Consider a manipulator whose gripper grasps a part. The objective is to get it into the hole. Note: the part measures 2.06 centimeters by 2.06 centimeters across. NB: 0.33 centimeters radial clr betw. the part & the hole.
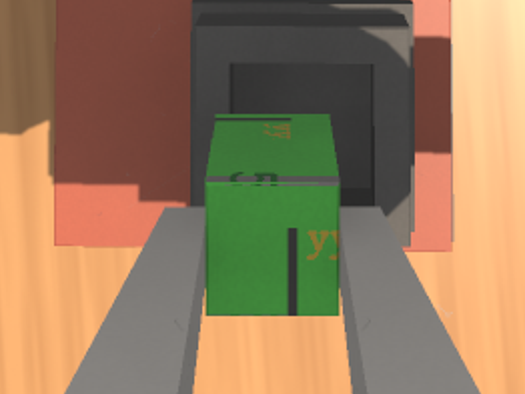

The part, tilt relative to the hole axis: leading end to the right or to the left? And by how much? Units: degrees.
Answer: 2.2 degrees left
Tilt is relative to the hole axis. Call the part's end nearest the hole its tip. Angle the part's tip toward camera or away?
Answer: away
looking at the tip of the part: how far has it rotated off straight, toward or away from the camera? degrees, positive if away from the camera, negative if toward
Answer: -2.3°
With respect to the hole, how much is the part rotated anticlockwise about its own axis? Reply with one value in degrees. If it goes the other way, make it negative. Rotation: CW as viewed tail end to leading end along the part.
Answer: 0.0
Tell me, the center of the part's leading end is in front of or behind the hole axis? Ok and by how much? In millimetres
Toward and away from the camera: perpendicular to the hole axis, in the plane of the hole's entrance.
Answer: 4.4 mm behind
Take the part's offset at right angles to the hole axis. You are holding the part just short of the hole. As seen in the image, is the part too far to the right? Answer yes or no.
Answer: No
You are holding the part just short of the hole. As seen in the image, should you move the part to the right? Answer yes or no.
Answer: Yes
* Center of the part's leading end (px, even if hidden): (272,169)
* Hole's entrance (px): (301,136)
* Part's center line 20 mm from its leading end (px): (272,219)
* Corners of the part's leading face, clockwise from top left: (218,115), (326,115), (326,223), (218,223)
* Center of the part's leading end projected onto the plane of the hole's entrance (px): (273,157)
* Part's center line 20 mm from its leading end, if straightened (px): (268,214)
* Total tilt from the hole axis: 3.2 degrees
